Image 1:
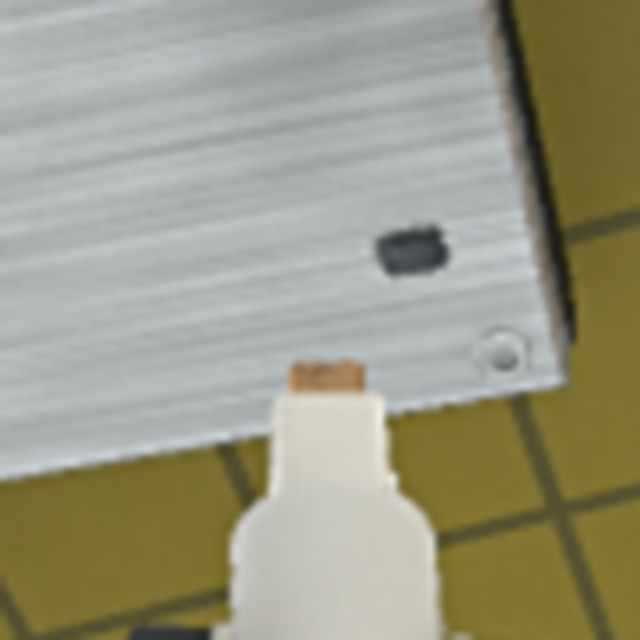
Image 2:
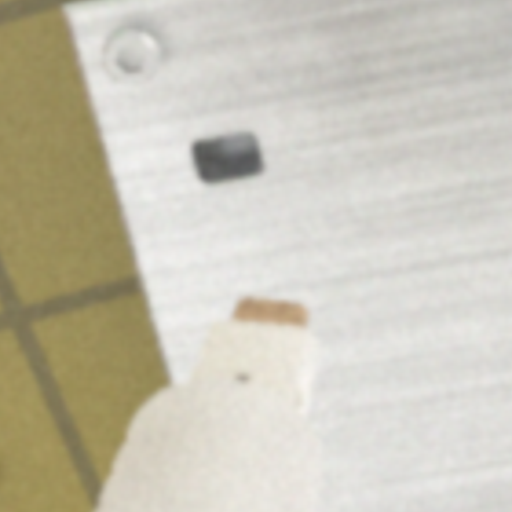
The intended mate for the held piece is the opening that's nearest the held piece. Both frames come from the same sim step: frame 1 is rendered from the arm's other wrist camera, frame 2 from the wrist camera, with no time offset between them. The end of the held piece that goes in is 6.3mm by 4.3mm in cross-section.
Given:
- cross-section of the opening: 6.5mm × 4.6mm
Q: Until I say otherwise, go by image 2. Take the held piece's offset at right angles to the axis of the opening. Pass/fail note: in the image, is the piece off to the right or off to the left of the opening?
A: Off to the right

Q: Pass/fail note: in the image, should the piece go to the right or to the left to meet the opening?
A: To the left

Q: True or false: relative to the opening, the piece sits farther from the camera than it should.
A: True

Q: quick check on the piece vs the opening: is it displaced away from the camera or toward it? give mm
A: away from the camera, 1.9 mm

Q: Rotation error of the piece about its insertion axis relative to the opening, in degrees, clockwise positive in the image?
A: +14.2

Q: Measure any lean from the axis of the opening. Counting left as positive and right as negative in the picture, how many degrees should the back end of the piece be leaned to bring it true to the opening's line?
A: -5.9°

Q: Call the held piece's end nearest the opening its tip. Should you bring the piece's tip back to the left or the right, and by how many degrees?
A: The left, 5.9°

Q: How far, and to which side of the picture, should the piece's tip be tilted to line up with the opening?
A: 5.9° to the left
